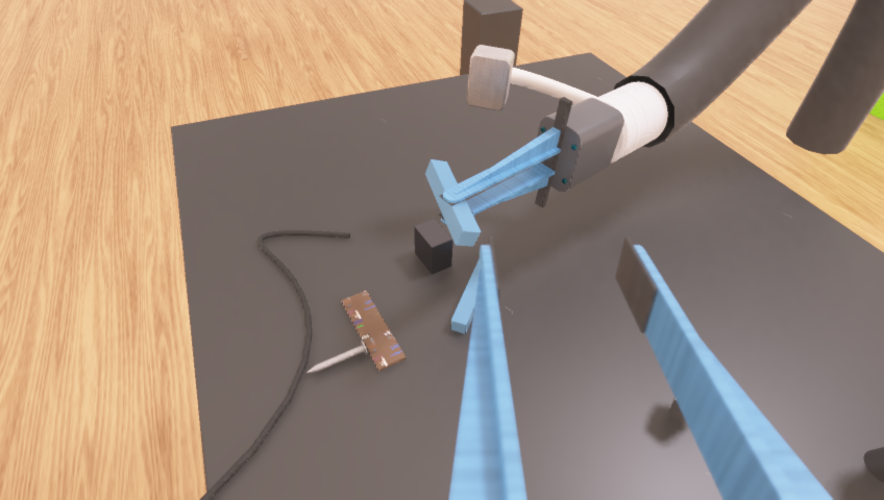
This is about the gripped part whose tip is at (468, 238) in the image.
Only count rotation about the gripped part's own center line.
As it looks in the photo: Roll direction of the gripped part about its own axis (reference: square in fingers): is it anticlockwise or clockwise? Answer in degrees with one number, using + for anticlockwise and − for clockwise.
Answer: -16

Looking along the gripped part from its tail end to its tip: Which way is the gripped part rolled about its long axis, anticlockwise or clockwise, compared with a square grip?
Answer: anticlockwise

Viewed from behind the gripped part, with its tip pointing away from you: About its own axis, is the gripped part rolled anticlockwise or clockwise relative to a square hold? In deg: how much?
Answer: anticlockwise, 16°

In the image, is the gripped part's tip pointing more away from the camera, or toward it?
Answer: toward

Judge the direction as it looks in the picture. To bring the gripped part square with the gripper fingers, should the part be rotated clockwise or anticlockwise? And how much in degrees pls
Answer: anticlockwise, 16°
